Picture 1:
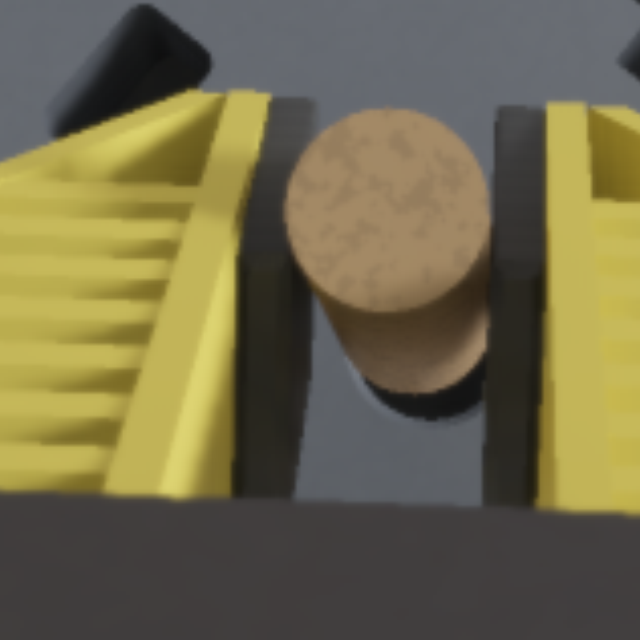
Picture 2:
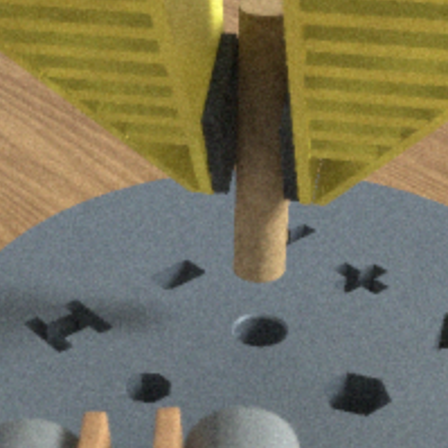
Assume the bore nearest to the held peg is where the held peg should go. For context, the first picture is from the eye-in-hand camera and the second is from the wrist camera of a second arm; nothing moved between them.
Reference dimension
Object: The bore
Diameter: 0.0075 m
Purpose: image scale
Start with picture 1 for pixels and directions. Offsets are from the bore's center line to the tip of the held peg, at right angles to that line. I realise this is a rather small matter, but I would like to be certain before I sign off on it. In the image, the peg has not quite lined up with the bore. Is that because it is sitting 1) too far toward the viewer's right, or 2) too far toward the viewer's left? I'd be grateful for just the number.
2
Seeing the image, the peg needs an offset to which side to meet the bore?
The right
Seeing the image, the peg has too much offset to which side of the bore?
The left
